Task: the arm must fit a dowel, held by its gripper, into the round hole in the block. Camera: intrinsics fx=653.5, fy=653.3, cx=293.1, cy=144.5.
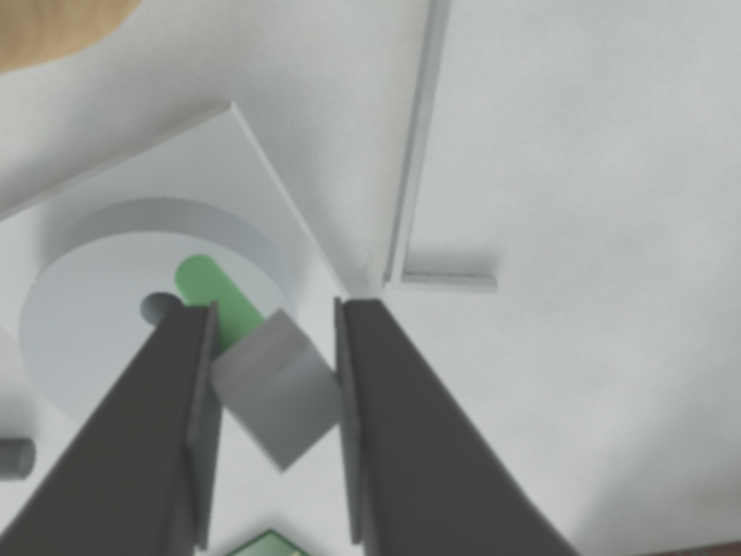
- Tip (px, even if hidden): [195, 274]
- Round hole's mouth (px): [162, 310]
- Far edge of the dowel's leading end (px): [194, 290]
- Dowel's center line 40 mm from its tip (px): [289, 400]
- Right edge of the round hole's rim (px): [186, 313]
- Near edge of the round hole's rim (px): [166, 291]
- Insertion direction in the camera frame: [-0.03, -0.44, 0.90]
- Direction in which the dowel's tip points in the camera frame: [-0.40, -0.17, 0.90]
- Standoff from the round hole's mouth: 3.9 mm
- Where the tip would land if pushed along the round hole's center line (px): [198, 260]

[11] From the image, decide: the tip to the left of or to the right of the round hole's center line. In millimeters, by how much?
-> Right, 4.3 mm

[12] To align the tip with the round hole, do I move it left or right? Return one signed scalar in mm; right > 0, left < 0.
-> -4.3

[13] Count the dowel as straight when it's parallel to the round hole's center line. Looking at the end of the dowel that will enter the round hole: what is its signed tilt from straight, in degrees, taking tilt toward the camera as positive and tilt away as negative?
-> -19°

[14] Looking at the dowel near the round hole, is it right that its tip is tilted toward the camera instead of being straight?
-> No

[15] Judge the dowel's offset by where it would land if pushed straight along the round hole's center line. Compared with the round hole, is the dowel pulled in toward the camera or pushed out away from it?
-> Pulled in

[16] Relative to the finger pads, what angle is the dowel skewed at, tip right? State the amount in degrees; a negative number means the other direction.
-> -23

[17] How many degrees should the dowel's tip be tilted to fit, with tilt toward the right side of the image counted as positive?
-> 18°
